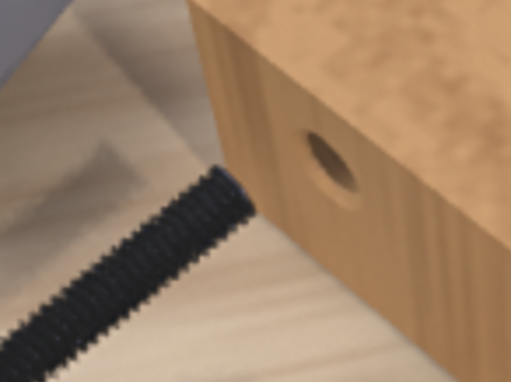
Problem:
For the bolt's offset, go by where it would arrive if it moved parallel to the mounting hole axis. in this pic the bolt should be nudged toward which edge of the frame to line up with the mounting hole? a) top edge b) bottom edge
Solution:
b
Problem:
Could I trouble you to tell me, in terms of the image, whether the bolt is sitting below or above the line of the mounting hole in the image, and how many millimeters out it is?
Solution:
Above, 4.7 mm
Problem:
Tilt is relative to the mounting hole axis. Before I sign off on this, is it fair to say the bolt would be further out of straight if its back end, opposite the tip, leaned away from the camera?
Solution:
Yes
